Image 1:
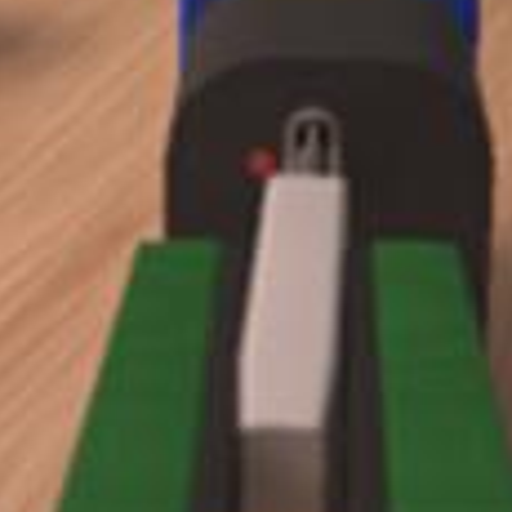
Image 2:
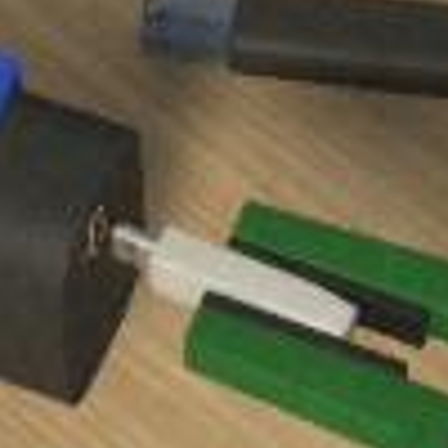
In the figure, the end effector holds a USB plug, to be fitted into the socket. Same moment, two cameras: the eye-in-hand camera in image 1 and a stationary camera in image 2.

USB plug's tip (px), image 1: (311, 187)
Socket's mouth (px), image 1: (312, 163)
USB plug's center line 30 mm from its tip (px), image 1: (288, 412)
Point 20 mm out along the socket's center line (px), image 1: (311, 293)
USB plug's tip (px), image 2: (115, 239)
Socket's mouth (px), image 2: (97, 229)
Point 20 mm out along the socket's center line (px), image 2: (225, 275)
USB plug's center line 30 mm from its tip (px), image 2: (304, 316)
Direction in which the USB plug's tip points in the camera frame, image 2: [-0.90, -0.35, 0.25]
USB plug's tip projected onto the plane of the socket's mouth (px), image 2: (97, 232)
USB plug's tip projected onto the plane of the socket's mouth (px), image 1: (311, 171)
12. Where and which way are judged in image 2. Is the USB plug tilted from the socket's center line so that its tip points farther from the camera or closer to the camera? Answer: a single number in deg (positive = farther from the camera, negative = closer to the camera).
1
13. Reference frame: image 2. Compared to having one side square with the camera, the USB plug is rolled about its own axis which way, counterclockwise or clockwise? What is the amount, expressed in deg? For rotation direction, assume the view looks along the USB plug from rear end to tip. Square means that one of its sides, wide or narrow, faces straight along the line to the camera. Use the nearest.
Unclear from this view: somewhere between 56 degrees clockwise and 19 degrees clockwise. A closer look or another angle would help.
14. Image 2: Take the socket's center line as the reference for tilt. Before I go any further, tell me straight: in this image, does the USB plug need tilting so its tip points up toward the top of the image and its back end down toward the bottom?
No
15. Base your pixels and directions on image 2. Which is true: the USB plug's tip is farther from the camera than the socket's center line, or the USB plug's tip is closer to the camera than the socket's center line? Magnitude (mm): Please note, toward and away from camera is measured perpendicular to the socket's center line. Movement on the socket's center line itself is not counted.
Farther, 0.7 mm
